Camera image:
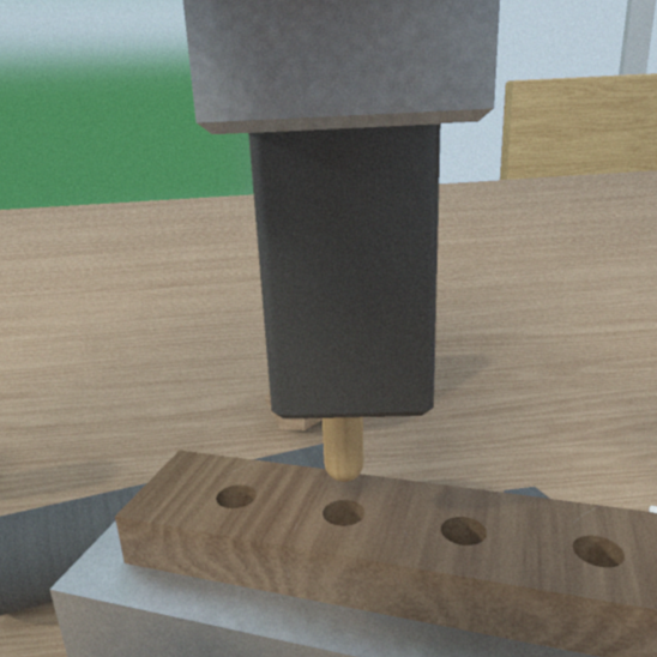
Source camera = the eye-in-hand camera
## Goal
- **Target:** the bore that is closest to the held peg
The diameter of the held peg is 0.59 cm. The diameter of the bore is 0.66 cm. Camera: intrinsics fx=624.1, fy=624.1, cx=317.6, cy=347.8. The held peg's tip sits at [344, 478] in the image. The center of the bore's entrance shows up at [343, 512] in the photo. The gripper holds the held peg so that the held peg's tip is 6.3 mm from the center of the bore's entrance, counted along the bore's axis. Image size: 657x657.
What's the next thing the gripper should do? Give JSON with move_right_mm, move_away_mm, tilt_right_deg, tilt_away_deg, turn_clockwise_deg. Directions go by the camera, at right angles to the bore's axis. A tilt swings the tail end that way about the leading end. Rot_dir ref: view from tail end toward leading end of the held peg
{"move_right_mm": -0.3, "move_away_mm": 0.1, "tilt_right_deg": 0, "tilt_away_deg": 0, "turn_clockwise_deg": 0}
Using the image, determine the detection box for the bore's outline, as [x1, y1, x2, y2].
[322, 499, 364, 525]
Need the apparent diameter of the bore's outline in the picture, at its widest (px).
42
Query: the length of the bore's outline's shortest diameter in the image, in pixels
26
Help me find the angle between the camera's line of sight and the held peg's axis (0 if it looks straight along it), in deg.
56
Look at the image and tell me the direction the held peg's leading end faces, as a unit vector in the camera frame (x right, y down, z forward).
[0.05, 0.93, 0.37]
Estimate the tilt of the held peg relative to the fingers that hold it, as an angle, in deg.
0
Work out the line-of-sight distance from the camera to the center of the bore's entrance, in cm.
10.0 cm
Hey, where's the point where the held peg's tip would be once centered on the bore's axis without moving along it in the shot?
[342, 477]
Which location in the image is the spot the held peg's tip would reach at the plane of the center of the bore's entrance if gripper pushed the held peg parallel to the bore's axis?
[345, 512]
